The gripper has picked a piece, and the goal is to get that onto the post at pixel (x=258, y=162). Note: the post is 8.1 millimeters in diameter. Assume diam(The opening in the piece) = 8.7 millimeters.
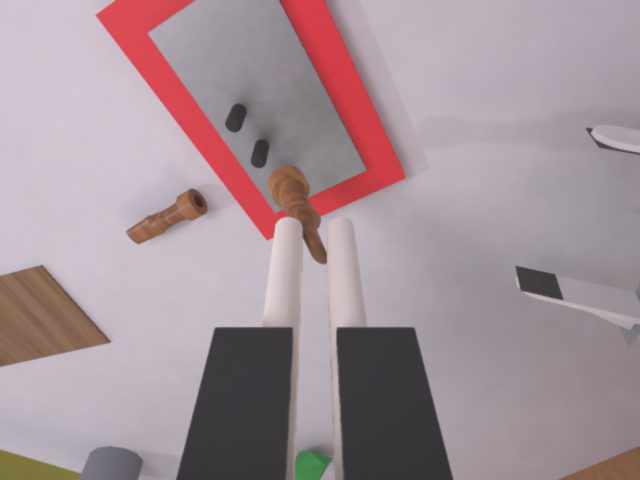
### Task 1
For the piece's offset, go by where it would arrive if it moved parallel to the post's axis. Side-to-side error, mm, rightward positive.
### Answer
15 mm

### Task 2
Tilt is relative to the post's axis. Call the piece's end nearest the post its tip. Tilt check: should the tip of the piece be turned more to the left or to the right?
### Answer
right
